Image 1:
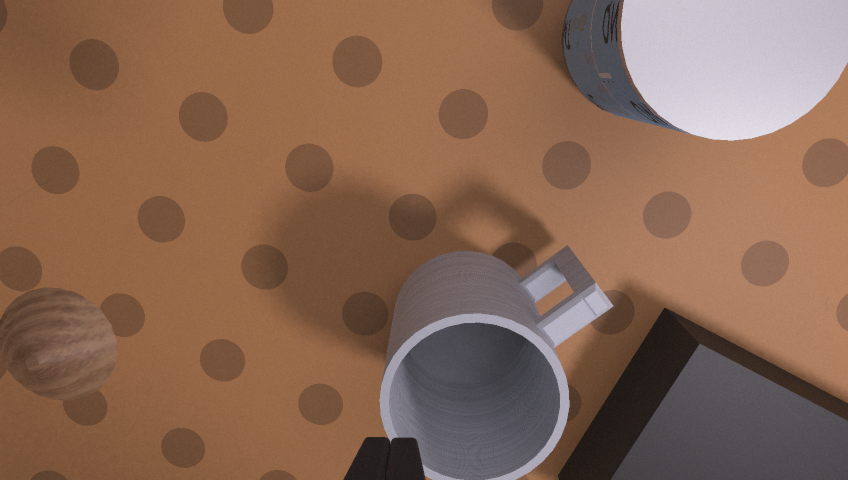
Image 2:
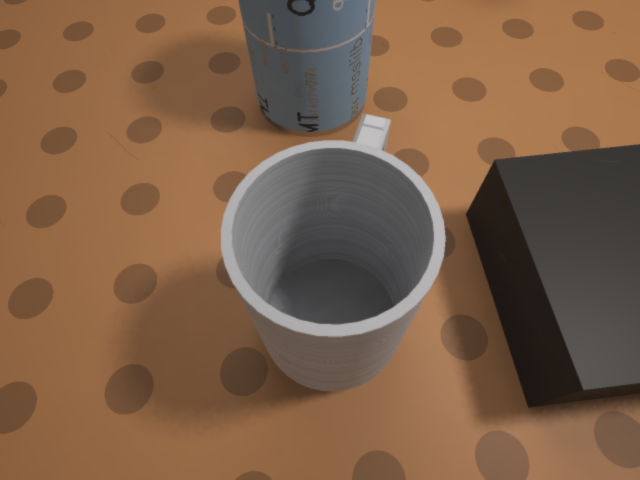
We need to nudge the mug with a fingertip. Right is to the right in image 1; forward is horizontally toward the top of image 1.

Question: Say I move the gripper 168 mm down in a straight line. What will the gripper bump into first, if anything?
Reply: The mug
